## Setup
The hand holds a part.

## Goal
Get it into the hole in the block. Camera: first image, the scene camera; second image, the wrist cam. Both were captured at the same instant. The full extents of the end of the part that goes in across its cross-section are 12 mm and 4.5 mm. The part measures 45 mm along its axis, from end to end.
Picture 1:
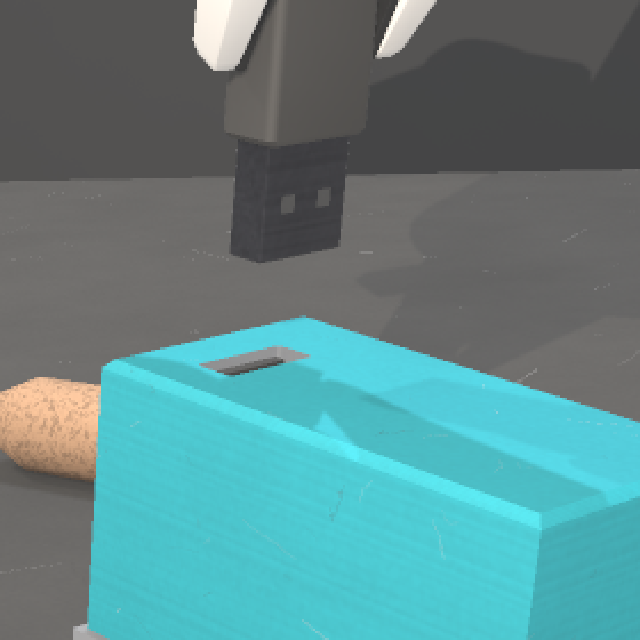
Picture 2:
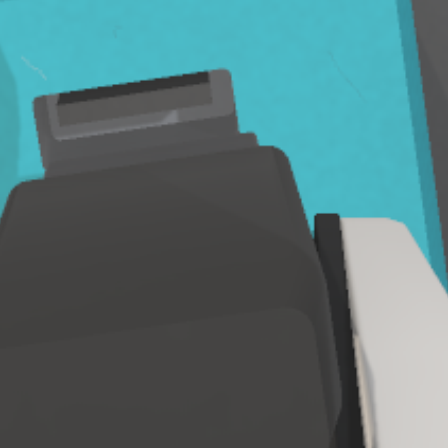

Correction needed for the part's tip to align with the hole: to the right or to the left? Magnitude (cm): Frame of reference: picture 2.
left, 0.13 cm
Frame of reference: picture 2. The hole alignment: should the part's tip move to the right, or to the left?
left
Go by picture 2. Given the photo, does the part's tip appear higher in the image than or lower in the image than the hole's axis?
lower
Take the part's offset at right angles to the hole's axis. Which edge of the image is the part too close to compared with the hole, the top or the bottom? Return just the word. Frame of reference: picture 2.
bottom
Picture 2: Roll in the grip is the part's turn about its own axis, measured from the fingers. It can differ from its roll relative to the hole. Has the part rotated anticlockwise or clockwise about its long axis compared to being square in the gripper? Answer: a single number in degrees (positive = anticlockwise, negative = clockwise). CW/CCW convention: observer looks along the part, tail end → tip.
9
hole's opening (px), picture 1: [255, 360]
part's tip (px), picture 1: [284, 251]
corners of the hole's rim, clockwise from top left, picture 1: [196, 364], [279, 345], [312, 356], [230, 376]
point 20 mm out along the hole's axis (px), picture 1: [270, 171]
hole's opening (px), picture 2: [136, 120]
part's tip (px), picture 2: [156, 184]
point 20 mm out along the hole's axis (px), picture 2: [131, 180]
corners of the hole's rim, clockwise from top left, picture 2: [31, 97], [229, 67], [241, 144], [43, 173]
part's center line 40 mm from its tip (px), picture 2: [152, 374]
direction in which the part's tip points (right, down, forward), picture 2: [0.00, -0.21, 0.98]
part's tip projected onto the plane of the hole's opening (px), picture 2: [157, 148]
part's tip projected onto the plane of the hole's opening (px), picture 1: [275, 363]
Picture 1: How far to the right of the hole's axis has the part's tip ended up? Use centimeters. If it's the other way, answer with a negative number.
0.21
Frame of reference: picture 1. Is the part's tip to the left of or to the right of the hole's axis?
right
